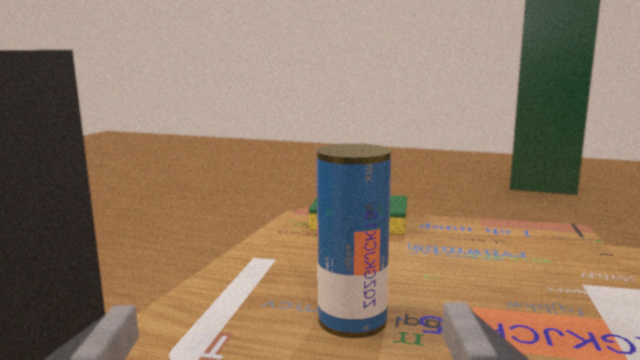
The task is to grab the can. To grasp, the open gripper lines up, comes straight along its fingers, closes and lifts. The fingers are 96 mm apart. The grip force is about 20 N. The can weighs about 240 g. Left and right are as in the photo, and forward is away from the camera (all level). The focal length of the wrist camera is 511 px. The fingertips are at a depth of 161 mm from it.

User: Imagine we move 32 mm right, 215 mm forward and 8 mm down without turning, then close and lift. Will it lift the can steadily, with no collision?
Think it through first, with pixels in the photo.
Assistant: Open fingertips: (285, 179) and (417, 178)
Their height above the table: 112 mm
Way in: clear.
The fingers overlap it by 30 mm from their tips.
Width at the pads: 52 mm
Once gripped, the pads press on it head-on.
Weight: about 240 g
Center of mass: (353, 238)
The pads can hold that.
Answer: Yes

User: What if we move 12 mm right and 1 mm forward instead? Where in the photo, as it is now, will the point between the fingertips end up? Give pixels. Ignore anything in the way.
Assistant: (327, 318)

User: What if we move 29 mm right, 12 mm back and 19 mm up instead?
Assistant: (388, 280)

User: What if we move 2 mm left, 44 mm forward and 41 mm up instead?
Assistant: (289, 164)

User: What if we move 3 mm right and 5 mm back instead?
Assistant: (298, 328)
